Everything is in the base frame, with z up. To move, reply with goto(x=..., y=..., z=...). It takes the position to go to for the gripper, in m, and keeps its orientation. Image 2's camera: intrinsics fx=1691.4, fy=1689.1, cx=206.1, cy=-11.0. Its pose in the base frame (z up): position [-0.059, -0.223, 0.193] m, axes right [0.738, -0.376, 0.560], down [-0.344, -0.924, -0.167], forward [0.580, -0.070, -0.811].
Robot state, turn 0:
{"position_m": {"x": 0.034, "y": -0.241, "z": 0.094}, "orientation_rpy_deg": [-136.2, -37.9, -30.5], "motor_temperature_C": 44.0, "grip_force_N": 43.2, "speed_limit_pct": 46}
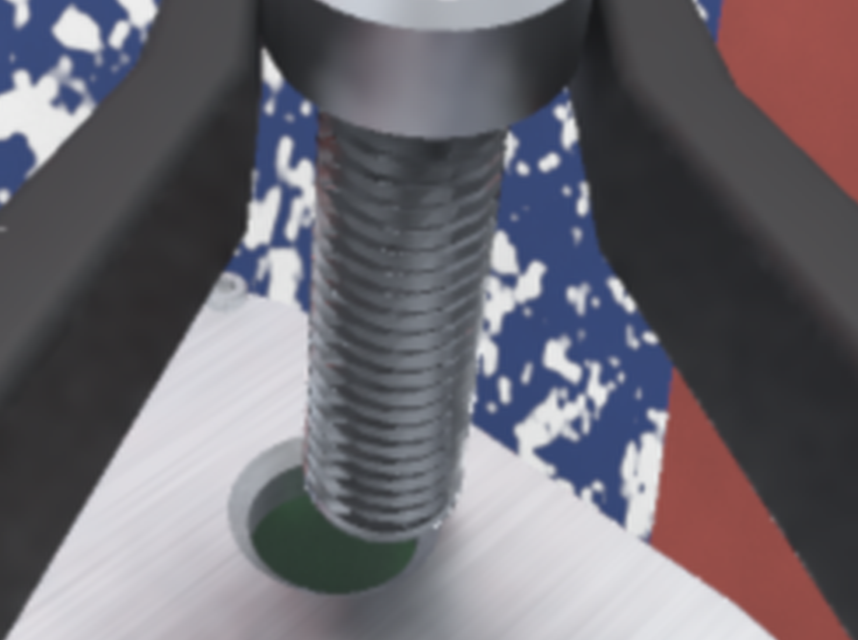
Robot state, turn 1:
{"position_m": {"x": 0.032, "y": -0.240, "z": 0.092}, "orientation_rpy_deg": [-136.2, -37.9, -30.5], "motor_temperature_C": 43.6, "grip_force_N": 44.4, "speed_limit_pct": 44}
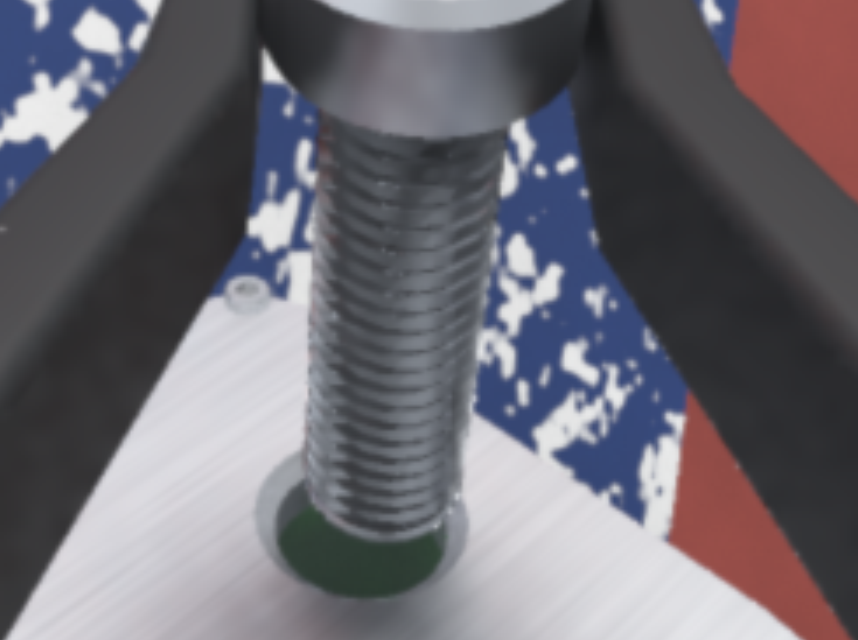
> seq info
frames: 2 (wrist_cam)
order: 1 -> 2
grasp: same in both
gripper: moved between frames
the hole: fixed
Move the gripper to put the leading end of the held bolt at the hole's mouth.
goto(x=0.030, y=-0.243, z=0.089)

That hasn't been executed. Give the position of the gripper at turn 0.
{"x": 0.034, "y": -0.241, "z": 0.094}

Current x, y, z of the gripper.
{"x": 0.032, "y": -0.240, "z": 0.092}
